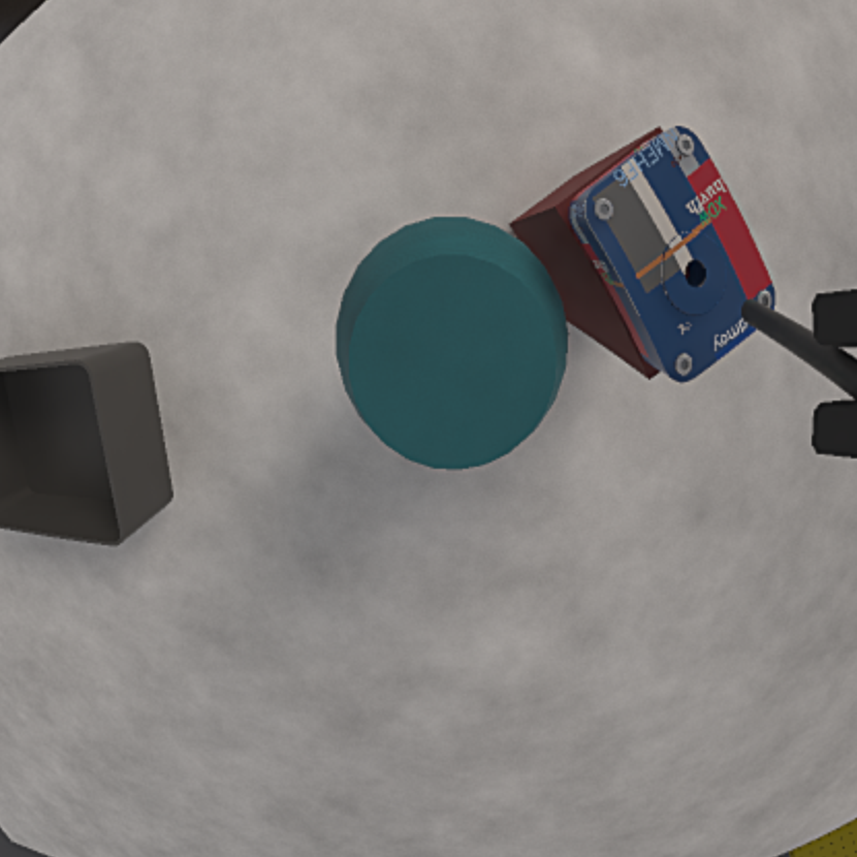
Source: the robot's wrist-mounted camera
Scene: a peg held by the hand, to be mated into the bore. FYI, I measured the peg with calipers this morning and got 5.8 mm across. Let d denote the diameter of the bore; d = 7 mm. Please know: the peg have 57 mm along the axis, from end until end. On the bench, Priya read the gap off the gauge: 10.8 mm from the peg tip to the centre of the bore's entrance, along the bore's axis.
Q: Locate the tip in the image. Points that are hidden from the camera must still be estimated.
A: [749, 310]
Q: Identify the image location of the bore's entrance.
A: [695, 273]
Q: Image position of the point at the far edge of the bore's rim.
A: [706, 275]
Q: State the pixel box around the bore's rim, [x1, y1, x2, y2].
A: [684, 259, 706, 287]
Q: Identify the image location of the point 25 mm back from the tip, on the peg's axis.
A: [794, 337]
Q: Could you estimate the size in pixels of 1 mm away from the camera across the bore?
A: 3.2
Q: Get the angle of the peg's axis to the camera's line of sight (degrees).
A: 28 degrees
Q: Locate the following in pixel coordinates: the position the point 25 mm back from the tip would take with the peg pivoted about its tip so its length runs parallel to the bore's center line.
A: [802, 326]
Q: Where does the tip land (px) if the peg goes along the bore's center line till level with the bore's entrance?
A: [731, 305]
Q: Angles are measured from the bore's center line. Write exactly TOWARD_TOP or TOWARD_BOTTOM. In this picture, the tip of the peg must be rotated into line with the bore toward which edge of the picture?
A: TOWARD_BOTTOM
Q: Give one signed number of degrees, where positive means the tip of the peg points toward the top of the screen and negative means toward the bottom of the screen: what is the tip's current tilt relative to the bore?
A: 6
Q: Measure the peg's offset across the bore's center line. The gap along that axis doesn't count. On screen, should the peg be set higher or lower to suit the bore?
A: higher
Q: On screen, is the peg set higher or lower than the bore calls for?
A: lower
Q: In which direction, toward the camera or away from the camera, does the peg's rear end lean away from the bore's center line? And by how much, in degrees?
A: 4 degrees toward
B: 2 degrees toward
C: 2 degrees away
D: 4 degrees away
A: A
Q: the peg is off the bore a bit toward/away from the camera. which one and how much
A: away, 12.5 mm
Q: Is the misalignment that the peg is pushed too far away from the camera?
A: Yes
